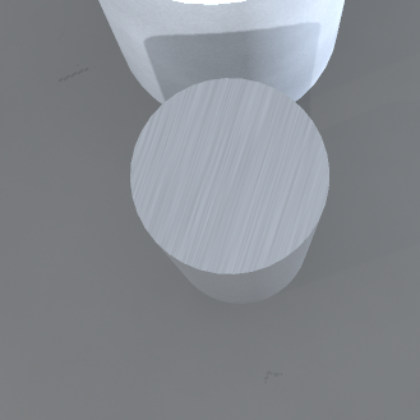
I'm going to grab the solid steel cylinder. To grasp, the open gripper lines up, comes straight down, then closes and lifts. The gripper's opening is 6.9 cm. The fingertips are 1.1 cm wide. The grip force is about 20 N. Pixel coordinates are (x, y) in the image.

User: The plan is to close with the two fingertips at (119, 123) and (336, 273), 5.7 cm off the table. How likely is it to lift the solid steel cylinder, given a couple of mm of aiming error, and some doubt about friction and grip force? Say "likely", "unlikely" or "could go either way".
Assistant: likely
